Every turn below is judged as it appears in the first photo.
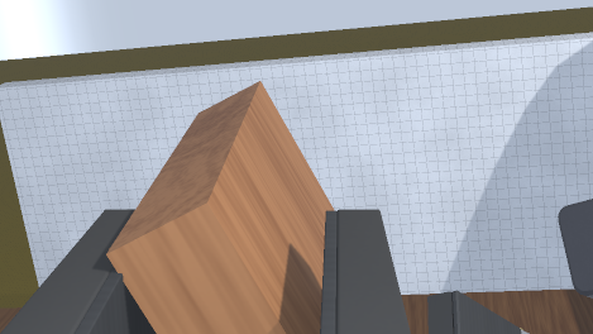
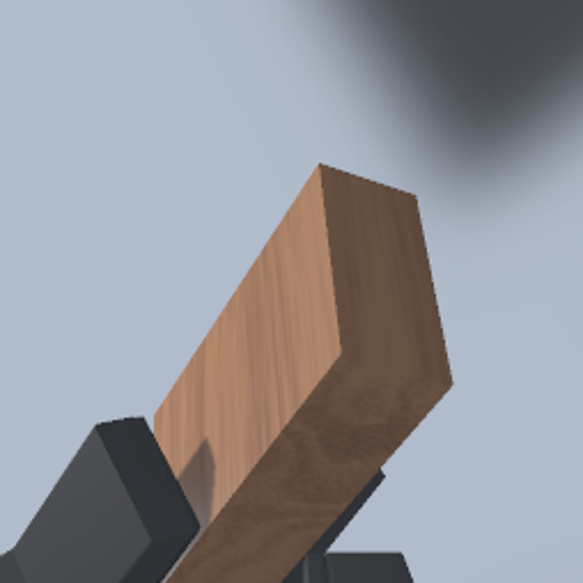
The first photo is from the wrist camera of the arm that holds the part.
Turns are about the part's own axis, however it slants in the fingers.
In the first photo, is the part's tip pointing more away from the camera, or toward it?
away
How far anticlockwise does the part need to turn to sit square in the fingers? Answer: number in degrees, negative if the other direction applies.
-28.1
